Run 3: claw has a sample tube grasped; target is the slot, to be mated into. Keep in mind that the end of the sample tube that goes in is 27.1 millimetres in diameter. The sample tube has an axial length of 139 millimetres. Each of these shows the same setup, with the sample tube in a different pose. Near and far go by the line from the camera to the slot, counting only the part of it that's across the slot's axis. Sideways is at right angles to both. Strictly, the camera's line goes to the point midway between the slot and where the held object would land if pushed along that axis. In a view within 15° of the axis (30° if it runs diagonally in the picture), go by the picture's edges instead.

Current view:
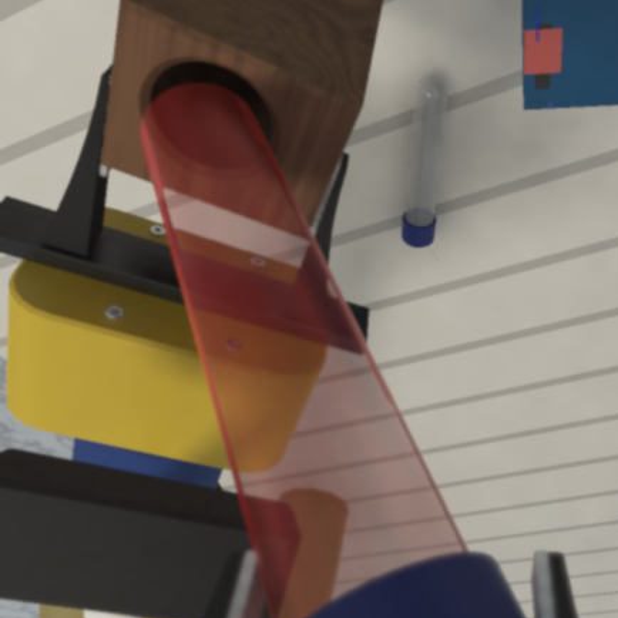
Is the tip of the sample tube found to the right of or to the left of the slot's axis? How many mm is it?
1 mm left
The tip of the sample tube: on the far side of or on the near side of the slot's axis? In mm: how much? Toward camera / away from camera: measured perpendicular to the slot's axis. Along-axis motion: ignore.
1 mm to the far side

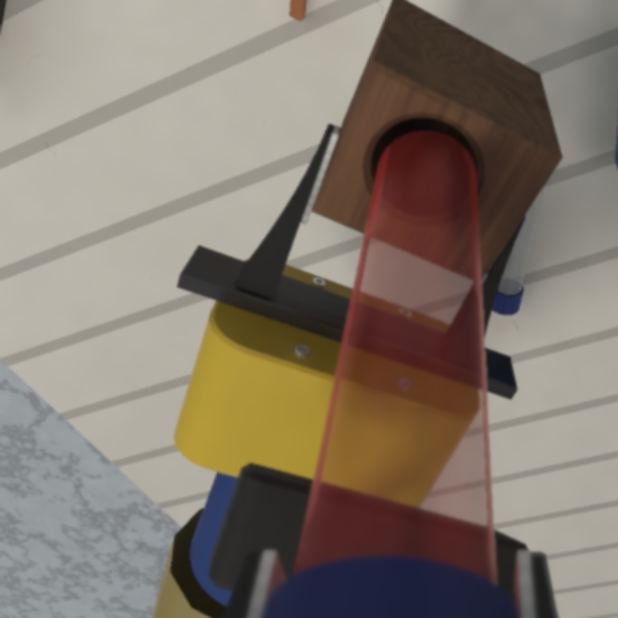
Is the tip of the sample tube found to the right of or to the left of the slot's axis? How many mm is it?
1 mm right
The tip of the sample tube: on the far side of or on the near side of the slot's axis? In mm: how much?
0 mm
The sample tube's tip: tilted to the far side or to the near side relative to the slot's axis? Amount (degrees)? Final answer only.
0 degrees

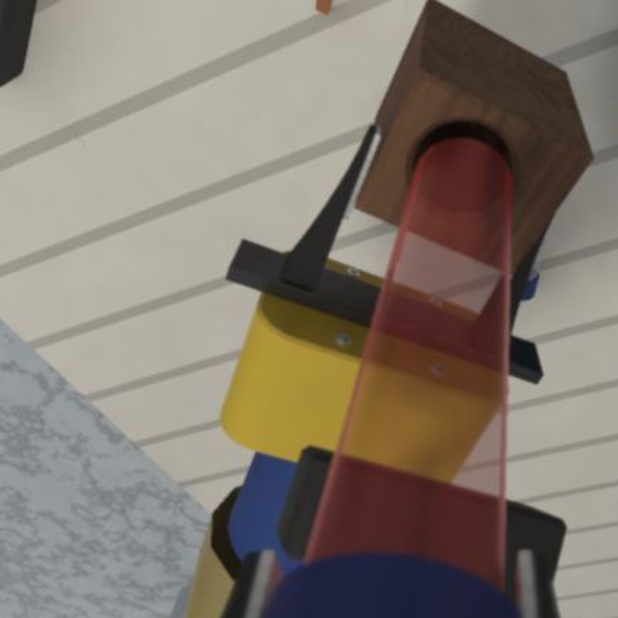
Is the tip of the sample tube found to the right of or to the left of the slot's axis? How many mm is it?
0 mm
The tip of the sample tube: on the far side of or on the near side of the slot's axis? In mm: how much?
3 mm to the near side
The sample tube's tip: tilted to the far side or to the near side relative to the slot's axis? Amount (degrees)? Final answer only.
3 degrees to the far side

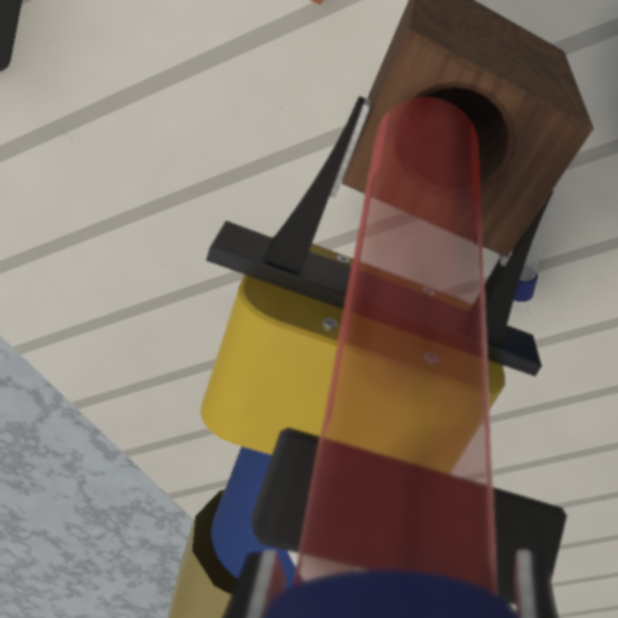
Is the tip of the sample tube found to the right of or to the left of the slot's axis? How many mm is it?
8 mm left
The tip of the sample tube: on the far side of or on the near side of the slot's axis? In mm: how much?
3 mm to the near side
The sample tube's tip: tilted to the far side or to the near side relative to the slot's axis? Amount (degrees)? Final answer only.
5 degrees to the near side
